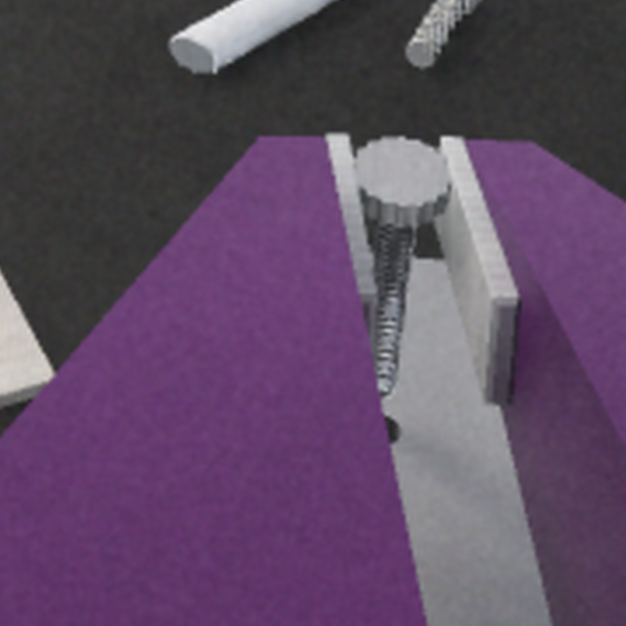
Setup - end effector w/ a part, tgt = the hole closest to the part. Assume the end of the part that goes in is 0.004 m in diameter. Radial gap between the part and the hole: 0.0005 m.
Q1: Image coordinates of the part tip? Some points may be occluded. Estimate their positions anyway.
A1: (377, 385)
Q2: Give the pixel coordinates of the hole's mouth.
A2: (377, 430)
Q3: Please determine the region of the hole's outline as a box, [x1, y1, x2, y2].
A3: [354, 413, 400, 446]
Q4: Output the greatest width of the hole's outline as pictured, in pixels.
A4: 47 px
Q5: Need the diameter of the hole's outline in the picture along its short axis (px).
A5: 32 px
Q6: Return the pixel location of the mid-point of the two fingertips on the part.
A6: (391, 179)
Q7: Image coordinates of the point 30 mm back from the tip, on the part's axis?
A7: (401, 176)
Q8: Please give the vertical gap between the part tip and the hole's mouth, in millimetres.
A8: 4.5 mm
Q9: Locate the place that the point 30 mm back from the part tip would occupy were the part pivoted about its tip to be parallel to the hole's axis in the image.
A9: (394, 141)
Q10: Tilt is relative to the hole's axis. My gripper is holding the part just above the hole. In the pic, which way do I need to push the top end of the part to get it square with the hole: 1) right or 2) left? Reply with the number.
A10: 2
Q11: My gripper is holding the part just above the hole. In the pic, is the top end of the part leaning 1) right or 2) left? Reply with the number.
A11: 1
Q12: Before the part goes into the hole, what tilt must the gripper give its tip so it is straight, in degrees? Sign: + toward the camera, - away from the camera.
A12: +11°
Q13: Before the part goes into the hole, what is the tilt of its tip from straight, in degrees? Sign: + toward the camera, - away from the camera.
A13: -11°
